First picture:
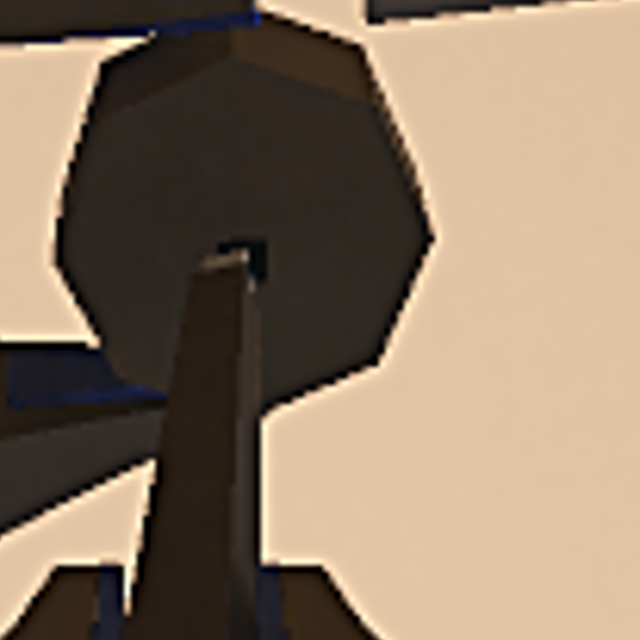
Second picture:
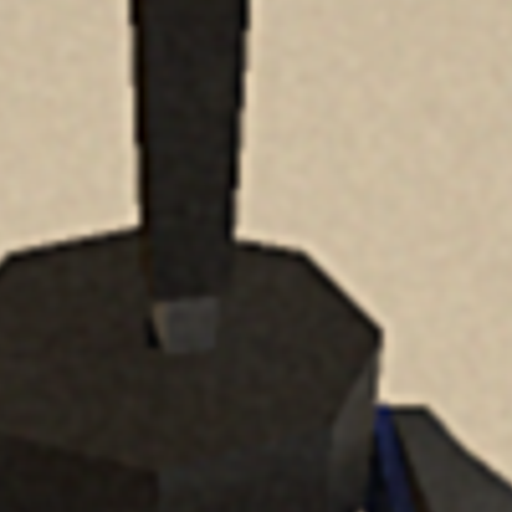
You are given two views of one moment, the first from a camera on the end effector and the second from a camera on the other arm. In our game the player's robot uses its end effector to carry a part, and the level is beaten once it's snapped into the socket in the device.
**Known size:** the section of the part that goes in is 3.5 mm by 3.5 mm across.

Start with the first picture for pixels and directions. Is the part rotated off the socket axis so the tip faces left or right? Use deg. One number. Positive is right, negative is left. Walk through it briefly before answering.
Tip at (228,273)
50 mm back along its center line: (198,605)
If it were straight, that would be at (244,603)
The difference has a component of 45.5 px left
At about 15.92 px/mm, that's 45.5 / 15.92 = 2.9 mm
Its tail end leans asin(2.9 / 50) = 3° that way, so its tip points right
Final answer: +3
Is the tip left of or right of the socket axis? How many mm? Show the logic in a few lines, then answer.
Tip at (228,273), socket at (242,262)
Gap along the axis ≈ 0.3 mm
Pushed straight in, it lands at (228,271)
Its miss has a component of 14.5 px left
Scale that way ≈ 11.79 px/mm
Offset = 14.5 / 11.79 = 1.2 mm
Final answer: Left, 1.2 mm
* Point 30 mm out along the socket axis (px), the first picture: (253,434)
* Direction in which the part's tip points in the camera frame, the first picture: [0.04, -0.59, 0.80]
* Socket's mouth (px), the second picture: (173,331)
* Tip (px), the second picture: (185,337)
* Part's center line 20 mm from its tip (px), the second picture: (187,73)
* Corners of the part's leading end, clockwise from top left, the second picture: (154,326), (203,320), (215,349), (165,355)
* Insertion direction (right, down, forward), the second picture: [0.00, 0.79, 0.62]
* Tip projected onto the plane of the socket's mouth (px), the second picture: (184,340)
